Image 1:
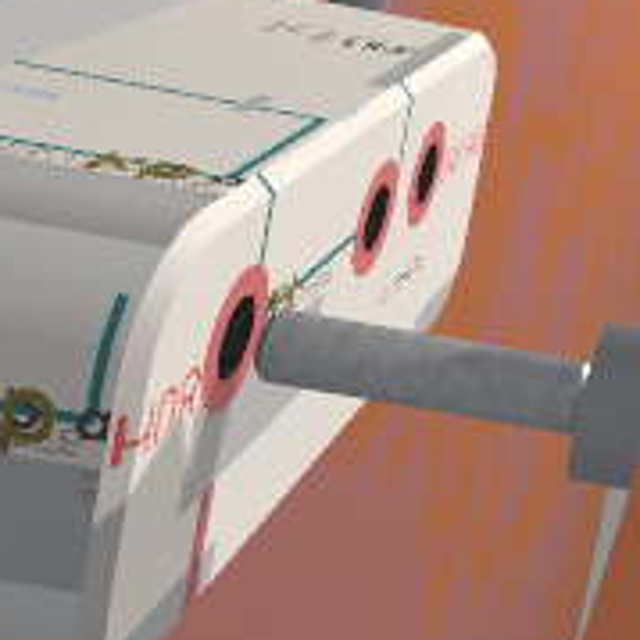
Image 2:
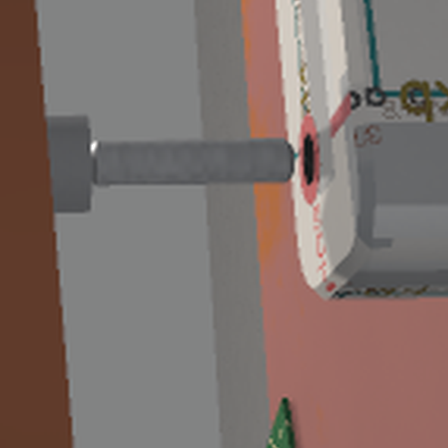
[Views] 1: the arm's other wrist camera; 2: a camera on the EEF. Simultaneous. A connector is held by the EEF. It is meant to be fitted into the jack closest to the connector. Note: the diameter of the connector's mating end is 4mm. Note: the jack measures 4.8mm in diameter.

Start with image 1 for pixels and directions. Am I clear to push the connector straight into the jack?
Yes. It's lined up and straight, so slide it straight in.
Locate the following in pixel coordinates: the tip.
[264, 343]
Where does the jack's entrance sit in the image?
[236, 337]
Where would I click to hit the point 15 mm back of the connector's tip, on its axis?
[536, 391]
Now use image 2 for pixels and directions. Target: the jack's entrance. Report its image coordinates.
[309, 159]
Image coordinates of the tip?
[291, 160]
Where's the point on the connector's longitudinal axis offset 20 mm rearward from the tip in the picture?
[65, 163]
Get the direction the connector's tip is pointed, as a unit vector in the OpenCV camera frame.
[1.00, -0.02, -0.04]
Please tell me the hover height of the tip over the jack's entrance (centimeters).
0.2 cm
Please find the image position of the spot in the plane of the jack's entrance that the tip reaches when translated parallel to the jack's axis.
[309, 159]
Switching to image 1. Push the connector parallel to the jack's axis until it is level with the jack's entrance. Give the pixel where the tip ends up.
[235, 338]
